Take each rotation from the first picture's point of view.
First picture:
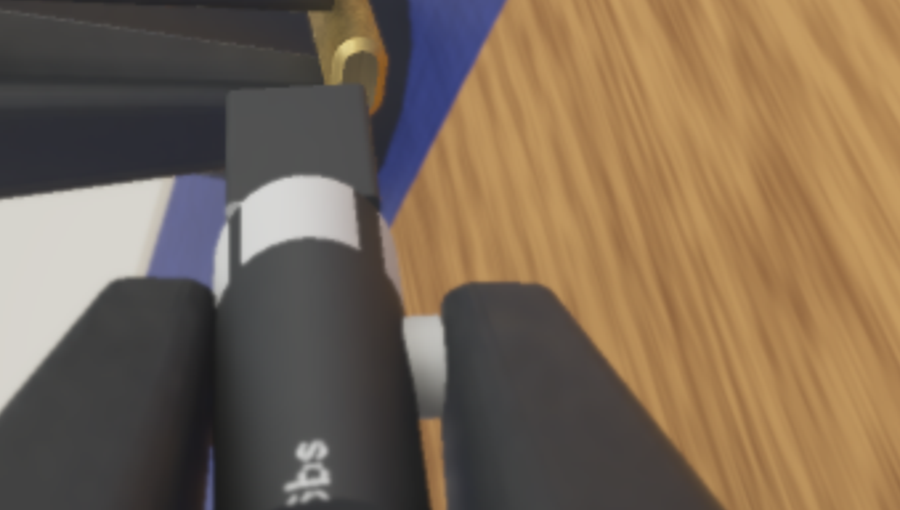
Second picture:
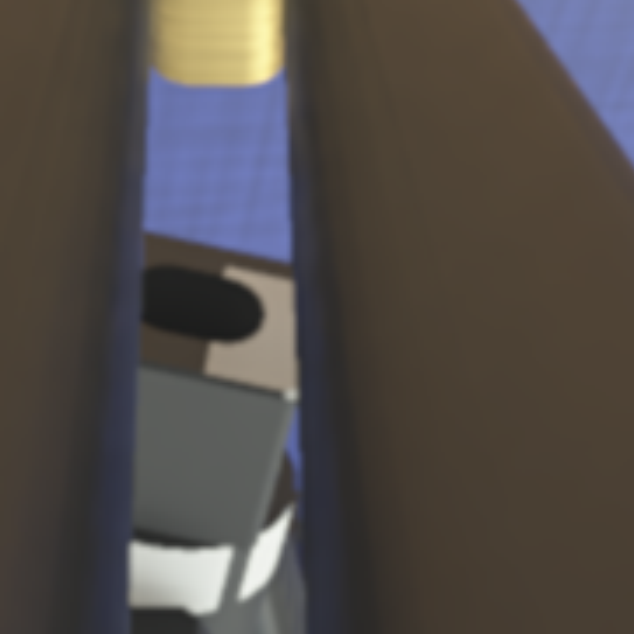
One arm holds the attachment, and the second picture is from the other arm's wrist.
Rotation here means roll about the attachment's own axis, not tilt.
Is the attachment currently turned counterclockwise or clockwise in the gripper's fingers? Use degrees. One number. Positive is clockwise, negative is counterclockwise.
-2
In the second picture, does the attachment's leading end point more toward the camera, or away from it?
Toward
